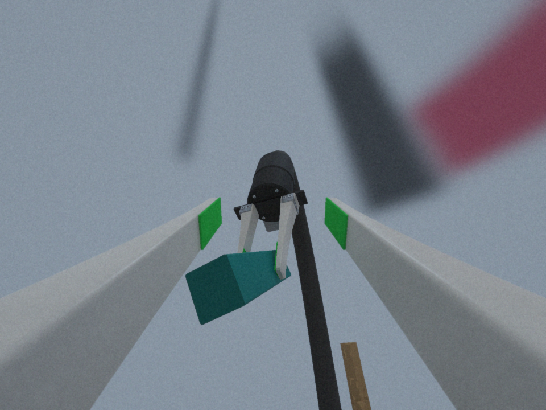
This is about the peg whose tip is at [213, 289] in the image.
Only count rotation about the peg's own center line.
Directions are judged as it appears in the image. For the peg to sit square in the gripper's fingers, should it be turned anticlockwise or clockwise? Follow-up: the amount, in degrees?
clockwise, 14°
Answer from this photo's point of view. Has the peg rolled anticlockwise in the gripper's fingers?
yes
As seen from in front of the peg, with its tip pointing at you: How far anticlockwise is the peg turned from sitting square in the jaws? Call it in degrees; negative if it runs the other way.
14
